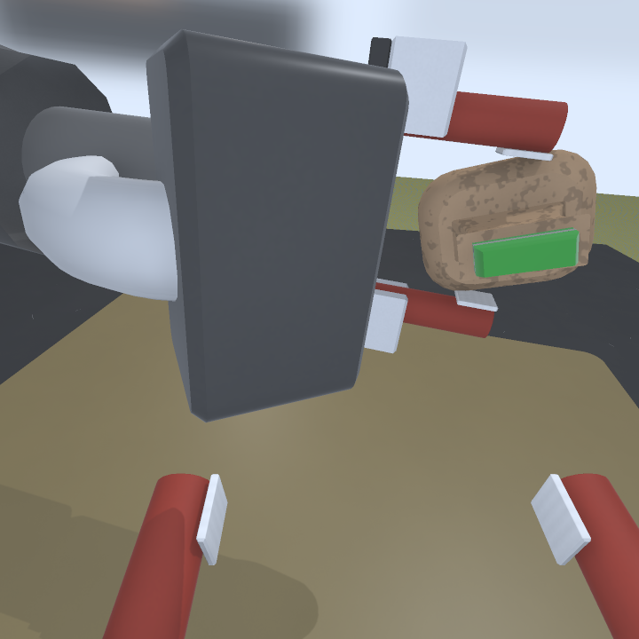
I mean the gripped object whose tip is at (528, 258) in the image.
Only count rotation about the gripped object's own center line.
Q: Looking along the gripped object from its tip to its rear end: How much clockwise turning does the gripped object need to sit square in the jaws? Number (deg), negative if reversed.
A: +19
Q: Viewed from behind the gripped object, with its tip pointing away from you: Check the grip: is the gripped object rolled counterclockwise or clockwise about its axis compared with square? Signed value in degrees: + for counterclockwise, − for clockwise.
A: -19
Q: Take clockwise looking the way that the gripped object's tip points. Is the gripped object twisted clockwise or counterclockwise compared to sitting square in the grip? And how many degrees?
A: 19° clockwise
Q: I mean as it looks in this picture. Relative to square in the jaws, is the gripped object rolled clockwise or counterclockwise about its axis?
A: Counterclockwise
